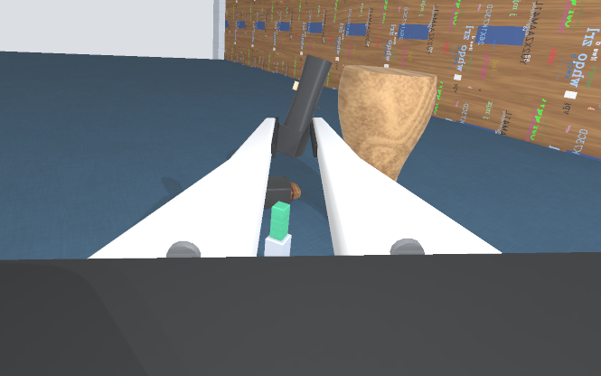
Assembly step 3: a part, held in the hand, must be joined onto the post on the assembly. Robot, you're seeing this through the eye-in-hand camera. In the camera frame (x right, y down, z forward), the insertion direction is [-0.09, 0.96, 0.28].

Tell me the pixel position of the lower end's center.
[287, 152]

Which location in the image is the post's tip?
[281, 205]

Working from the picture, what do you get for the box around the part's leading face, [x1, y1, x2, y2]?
[270, 146, 303, 158]

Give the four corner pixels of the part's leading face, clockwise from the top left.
[270, 148], [281, 146], [303, 156], [294, 158]

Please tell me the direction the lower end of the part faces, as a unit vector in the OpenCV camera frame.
[-0.32, 0.94, 0.14]

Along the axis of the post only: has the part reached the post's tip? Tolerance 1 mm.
No

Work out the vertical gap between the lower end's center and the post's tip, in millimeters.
32.1 mm

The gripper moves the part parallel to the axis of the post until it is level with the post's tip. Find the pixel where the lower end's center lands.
[282, 214]

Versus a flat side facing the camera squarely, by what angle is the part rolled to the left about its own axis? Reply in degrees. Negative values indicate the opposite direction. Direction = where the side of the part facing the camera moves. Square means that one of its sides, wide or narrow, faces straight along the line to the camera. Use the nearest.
19.5

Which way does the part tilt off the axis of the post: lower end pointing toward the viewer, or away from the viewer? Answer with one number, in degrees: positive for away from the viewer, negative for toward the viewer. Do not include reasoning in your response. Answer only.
-7.4

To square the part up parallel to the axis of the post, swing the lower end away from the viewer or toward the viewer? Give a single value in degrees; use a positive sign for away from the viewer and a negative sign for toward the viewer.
7.4

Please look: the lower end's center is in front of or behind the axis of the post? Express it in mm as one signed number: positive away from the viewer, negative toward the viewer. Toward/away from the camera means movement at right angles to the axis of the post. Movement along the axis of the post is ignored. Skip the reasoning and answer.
-8.8

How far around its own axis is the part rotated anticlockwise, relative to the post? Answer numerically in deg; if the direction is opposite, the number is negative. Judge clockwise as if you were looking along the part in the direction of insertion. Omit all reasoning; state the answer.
1.3

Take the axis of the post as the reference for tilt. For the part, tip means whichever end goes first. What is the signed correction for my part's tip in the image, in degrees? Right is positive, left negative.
13.9°

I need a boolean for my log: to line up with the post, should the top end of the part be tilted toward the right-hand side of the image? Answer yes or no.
no

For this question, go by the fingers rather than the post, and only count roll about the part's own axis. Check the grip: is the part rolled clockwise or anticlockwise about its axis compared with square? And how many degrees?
Clockwise, 22.7 degrees
